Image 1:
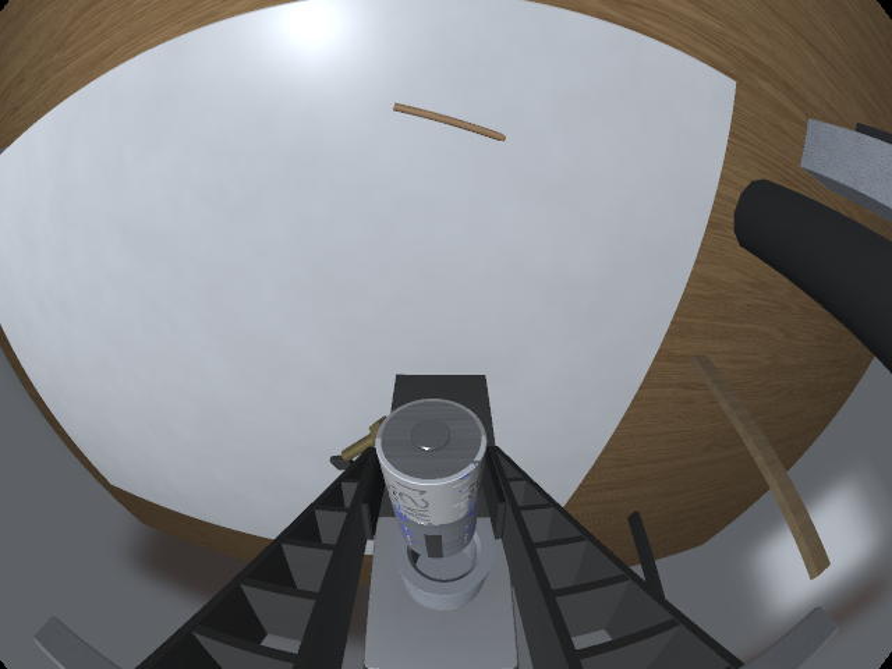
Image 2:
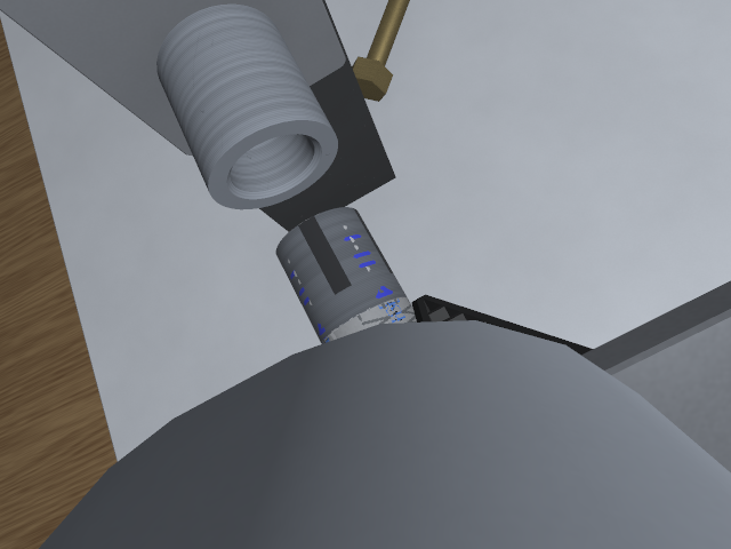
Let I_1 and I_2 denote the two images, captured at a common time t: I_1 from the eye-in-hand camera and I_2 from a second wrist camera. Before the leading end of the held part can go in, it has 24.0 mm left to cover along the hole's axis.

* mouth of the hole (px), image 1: (444, 548)
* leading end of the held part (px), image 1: (437, 524)
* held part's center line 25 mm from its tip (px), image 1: (435, 489)
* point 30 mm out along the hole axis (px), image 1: (444, 520)
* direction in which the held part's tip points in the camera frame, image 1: [0.02, 0.82, 0.56]
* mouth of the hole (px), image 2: (275, 168)
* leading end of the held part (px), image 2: (317, 233)
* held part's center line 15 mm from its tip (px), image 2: (342, 278)
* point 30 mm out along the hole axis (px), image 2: (318, 255)
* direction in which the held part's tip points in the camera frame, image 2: [-0.47, -0.84, 0.26]
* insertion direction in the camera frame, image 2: [-0.44, -0.85, 0.28]
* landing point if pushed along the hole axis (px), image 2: (283, 166)
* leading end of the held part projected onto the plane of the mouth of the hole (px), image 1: (438, 546)
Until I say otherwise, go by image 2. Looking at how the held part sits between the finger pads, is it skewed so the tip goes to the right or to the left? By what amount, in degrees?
2° left
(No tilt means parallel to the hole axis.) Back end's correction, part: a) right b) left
b
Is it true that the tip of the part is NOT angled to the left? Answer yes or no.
no
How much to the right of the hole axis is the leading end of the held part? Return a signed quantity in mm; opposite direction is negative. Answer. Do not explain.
2.5
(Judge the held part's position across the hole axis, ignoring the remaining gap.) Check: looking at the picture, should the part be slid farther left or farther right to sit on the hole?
Farther left
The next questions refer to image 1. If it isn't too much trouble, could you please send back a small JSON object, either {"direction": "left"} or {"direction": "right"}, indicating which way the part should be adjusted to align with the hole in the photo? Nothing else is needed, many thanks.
{"direction": "right"}
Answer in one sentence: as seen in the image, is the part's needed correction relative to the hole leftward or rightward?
Its needed correction is rightward.
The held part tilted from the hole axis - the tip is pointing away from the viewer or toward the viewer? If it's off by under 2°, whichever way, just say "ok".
ok
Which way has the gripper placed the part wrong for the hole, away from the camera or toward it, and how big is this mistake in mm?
Away from the camera, 1.0 mm.
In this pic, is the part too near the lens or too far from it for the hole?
Too far
